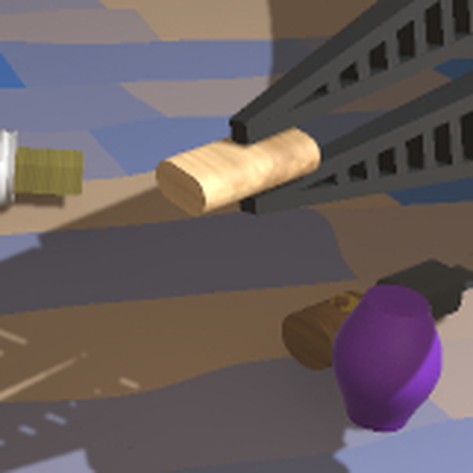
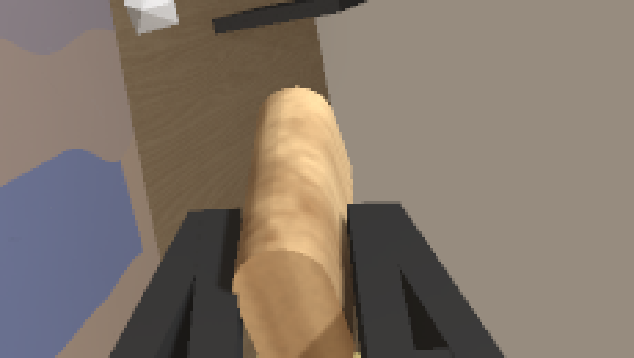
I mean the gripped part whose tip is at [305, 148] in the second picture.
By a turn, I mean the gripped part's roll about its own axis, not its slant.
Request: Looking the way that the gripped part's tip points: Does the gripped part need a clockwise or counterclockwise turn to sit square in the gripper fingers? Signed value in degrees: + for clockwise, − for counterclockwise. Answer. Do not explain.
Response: 16
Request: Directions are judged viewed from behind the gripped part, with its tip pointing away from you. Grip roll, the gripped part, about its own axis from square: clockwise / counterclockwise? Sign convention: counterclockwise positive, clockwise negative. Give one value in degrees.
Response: 16
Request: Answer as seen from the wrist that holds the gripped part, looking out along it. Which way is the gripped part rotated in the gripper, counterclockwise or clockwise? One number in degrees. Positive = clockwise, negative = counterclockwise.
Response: -16
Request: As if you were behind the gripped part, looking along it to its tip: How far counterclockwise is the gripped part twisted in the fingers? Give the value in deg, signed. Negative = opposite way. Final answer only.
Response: 16
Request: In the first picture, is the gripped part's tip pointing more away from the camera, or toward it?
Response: Toward
